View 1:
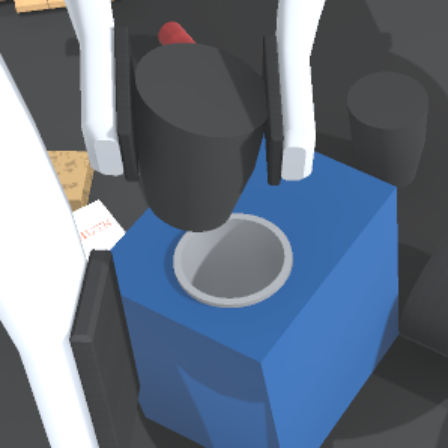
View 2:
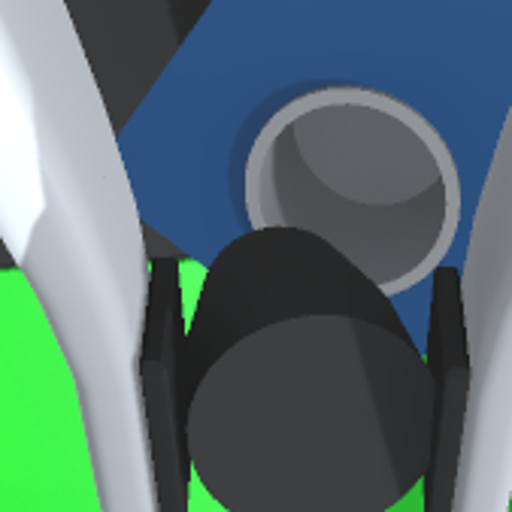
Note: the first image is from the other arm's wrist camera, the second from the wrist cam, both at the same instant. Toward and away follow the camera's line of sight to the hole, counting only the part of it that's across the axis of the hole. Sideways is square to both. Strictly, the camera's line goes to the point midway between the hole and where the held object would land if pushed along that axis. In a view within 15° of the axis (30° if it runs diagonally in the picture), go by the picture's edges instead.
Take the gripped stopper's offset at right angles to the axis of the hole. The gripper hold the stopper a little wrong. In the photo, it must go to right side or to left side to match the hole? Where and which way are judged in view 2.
Right side
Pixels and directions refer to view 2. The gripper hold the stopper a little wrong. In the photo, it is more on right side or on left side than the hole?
Left side
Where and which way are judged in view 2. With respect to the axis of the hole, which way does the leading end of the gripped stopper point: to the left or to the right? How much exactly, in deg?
Left, 16°
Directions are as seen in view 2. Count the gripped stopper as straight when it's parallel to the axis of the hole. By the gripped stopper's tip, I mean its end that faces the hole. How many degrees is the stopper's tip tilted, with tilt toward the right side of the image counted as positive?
-16°
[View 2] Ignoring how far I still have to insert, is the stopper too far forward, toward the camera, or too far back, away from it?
It's too far back.
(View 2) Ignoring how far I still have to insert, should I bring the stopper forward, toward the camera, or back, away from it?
I should bring it forward.
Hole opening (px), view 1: x=232, y=257
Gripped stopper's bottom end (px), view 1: x=189, y=200
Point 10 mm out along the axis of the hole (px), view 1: x=225, y=224
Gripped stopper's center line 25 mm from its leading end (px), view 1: x=204, y=93
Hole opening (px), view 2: x=352, y=199
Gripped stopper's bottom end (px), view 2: x=279, y=300
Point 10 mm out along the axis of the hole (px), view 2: x=341, y=234
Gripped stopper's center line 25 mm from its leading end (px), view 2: x=315, y=426
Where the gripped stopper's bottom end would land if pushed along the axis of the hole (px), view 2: x=307, y=222
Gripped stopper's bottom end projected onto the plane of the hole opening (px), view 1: x=208, y=271
